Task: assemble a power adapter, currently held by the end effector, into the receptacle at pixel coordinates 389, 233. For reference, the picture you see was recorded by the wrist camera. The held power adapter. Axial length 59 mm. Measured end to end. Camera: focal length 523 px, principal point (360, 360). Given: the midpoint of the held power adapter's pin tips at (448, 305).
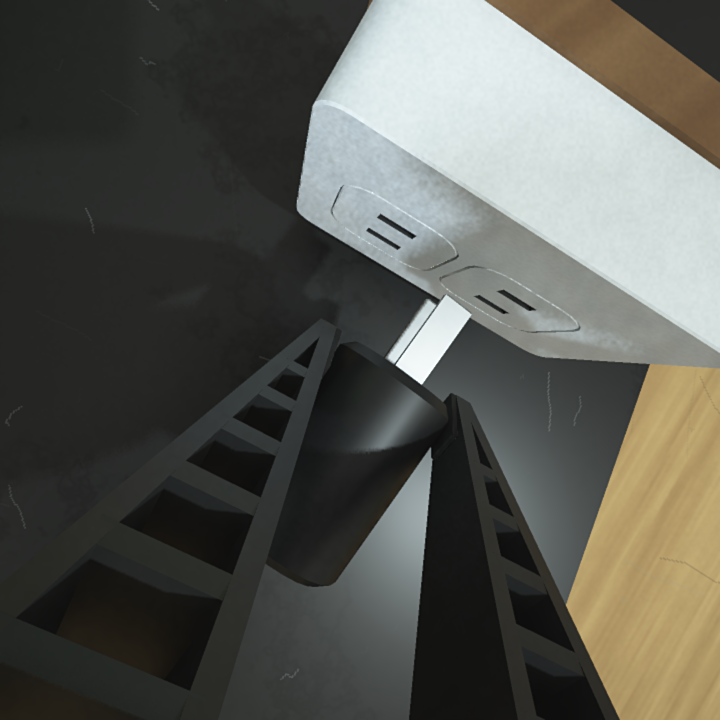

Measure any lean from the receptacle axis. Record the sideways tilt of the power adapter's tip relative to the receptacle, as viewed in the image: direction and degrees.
Right, 7°
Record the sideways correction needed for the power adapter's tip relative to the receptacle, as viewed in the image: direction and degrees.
Left, 7°
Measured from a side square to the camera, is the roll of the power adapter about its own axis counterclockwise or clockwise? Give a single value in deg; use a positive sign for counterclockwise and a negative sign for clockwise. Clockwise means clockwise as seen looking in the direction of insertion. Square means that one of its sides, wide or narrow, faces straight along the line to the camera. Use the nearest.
-13
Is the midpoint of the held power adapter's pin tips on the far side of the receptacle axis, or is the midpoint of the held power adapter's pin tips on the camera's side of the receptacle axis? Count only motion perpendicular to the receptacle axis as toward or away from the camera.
Camera's side
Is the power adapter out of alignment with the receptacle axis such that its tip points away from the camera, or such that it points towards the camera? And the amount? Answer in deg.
Away, 1°
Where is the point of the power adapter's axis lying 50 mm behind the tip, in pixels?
(302, 507)
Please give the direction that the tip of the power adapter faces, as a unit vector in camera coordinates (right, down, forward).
[0.58, -0.81, 0.05]
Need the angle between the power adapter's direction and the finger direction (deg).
58°
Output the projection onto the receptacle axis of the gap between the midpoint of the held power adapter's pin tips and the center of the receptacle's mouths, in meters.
0.0079 m
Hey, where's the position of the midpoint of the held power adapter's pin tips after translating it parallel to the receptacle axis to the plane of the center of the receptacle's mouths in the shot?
(466, 271)
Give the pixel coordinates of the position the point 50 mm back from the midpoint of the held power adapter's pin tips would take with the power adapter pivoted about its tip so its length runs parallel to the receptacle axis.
(328, 523)
